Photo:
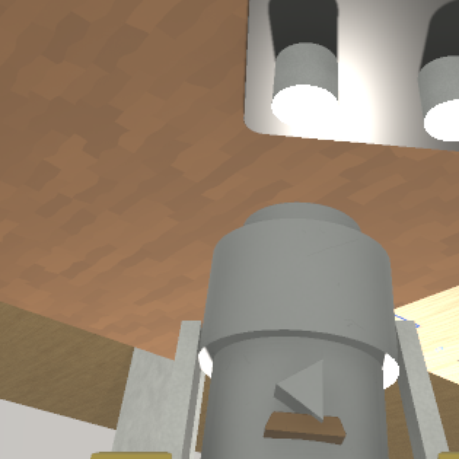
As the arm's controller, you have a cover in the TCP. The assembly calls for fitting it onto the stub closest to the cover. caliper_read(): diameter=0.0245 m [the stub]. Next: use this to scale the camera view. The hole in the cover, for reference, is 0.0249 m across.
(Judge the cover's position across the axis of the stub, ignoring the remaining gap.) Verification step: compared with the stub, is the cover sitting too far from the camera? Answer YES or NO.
NO
